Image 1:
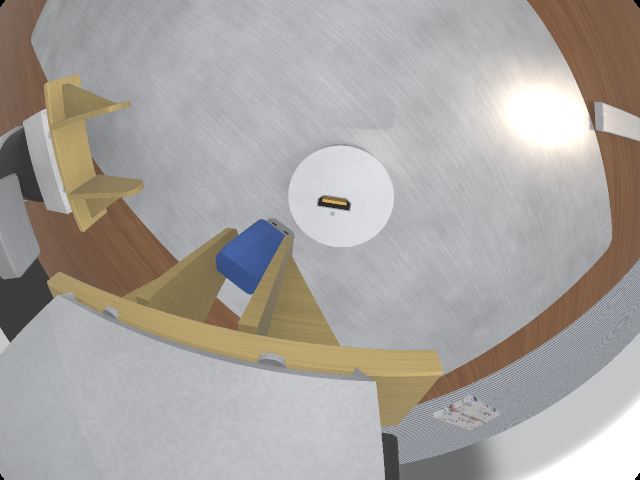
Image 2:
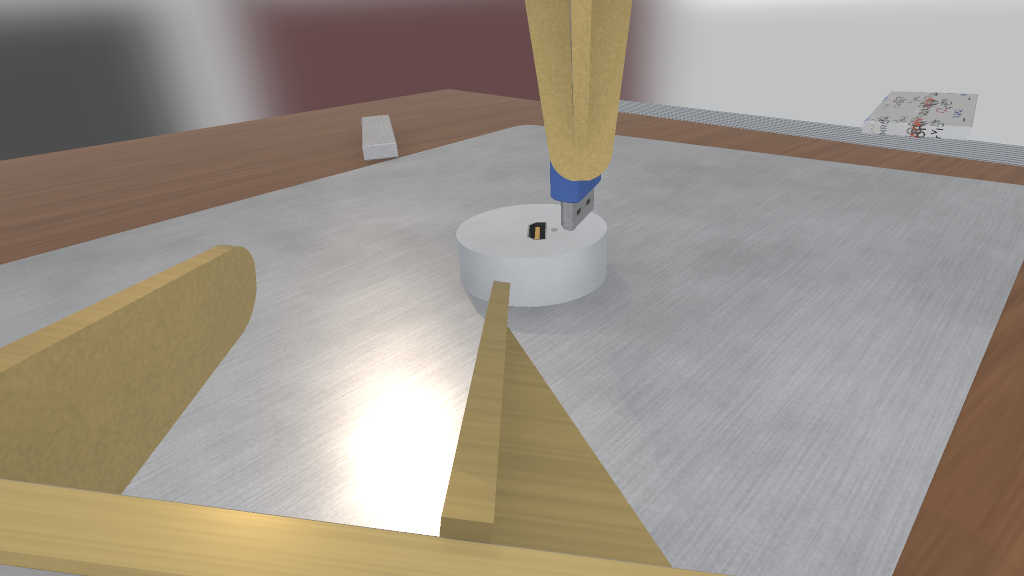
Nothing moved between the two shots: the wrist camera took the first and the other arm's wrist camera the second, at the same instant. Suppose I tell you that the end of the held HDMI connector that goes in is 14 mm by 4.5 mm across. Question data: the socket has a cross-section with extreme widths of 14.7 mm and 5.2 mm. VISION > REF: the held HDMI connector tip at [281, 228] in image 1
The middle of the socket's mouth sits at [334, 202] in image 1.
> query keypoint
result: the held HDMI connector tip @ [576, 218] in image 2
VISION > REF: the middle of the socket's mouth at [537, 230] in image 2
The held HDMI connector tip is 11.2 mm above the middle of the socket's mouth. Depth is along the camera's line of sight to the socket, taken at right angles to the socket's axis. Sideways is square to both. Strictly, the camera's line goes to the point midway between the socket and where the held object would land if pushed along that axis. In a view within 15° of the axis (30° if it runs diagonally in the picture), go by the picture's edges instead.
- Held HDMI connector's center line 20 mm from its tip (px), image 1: [261, 248]
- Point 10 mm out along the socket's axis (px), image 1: [332, 209]
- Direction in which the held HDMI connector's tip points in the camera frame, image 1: [0.25, -0.41, 0.88]
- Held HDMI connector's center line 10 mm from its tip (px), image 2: [576, 185]
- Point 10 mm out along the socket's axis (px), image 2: [535, 200]
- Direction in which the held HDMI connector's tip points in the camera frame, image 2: [0.05, 0.82, 0.57]
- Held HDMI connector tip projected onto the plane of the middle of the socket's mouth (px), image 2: [576, 255]
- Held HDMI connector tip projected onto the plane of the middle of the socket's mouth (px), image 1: [287, 219]

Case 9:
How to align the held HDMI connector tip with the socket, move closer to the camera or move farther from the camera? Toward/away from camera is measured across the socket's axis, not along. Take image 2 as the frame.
Farther

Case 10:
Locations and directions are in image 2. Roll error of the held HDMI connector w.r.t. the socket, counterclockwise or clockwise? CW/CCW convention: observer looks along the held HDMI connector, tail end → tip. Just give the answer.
Clockwise

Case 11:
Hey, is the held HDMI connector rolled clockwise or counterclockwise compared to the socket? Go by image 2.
Clockwise

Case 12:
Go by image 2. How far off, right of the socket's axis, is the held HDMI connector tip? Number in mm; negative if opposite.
12

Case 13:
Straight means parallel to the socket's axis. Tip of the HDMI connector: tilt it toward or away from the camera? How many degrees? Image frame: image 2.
Toward, 8.4°

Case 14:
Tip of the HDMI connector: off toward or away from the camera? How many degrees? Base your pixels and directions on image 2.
Away, 8.4°
